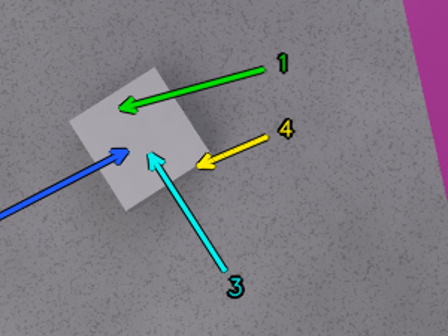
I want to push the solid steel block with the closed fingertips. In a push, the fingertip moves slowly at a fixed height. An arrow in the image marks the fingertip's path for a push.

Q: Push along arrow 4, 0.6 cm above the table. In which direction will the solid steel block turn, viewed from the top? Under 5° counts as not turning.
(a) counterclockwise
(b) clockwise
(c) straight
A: b
